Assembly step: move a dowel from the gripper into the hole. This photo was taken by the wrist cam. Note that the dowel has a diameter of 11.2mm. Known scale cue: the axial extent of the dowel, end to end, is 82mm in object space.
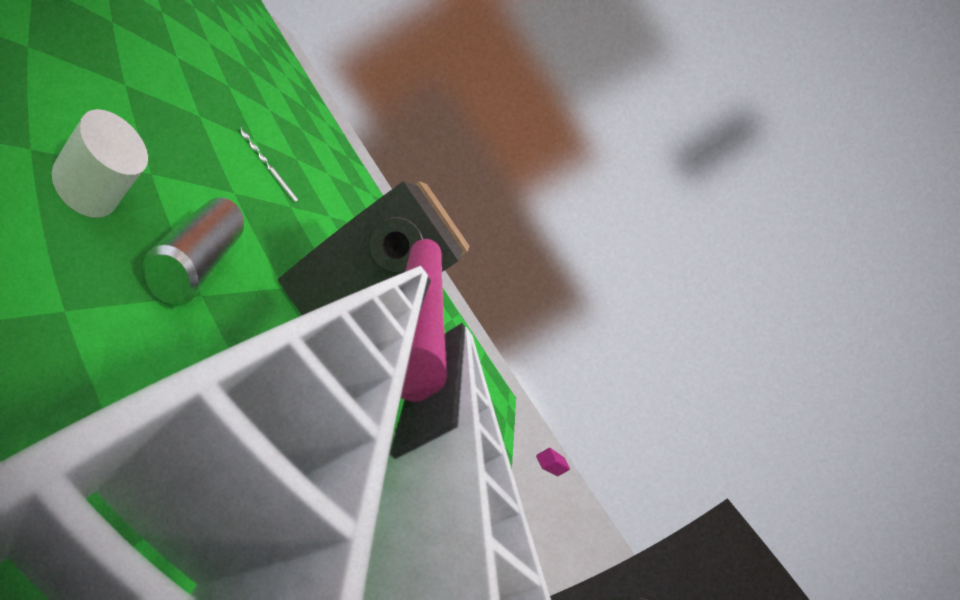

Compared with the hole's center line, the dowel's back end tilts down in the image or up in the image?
Down
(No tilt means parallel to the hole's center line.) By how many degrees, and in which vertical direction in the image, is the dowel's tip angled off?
9° up
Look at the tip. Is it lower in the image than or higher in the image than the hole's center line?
Lower
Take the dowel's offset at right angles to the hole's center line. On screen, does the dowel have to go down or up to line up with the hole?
Up
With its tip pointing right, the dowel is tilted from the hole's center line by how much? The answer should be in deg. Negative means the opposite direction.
-6
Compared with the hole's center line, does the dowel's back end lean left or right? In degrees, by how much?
6° right
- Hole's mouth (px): (395, 245)
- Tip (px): (425, 254)
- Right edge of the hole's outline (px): (409, 245)
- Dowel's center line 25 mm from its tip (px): (423, 275)
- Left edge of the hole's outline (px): (382, 245)
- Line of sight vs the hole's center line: 13°
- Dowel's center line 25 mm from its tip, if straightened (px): (414, 263)
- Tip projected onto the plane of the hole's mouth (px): (433, 247)
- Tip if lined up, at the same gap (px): (381, 251)
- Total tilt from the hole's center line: 10°
